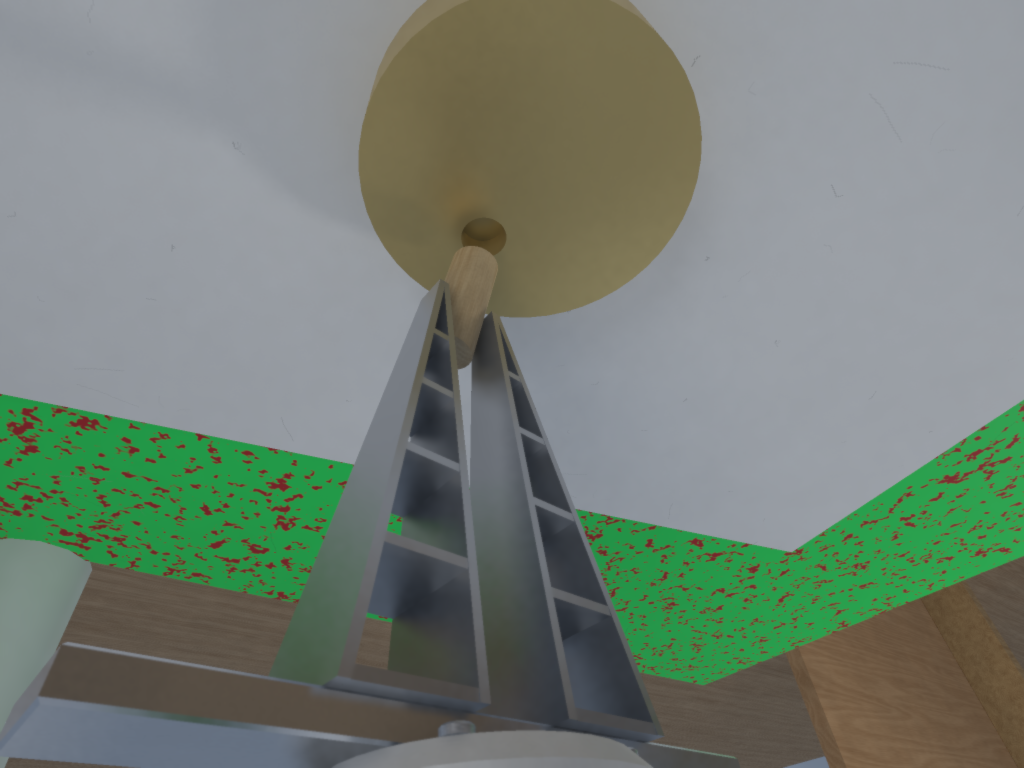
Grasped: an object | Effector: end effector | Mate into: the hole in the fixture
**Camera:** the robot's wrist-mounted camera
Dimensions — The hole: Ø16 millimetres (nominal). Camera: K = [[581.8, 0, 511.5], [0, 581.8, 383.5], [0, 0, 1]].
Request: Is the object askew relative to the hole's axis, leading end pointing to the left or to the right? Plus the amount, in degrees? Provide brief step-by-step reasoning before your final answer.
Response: Leading end at [475, 265]
30 mm back along its center line: [455, 326]
If it were straight, that would be at [477, 321]
The difference has a component of 23.4 px to the left
At about 3.27 px/mm, that's 23.4 / 3.27 = 7.2 mm
Its rear end leans asin(7.2 / 30) = 14° that way, so its leading end points to the right
=> Right, 14 degrees

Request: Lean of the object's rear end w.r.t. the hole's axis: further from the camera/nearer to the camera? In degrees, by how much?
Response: Further, 5 degrees

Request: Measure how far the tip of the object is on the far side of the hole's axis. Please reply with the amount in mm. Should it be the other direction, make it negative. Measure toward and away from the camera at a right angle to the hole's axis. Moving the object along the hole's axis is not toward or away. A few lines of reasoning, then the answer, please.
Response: Leading end at [475, 265], hole at [483, 238]
Gap along the axis ≈ 11.7 mm
Pushed straight in, it lands at [474, 246]
Its miss has a component of 7.6 px further from the camera
Scale that way ≈ 2.47 px/mm
Offset = 7.6 / 2.47 = 3.1 mm
=> 3.1

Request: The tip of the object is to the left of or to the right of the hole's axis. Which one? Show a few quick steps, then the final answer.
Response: Leading end at [475, 265], hole at [483, 238]
Gap along the axis ≈ 11.7 mm
Pushed straight in, it lands at [474, 246]
Its miss has a component of 9.8 px to the left
Scale that way ≈ 2.83 px/mm
Offset = 9.8 / 2.83 = 3.5 mm
=> Left
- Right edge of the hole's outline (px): [506, 237]
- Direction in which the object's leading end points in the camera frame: [0.17, -0.76, 0.63]
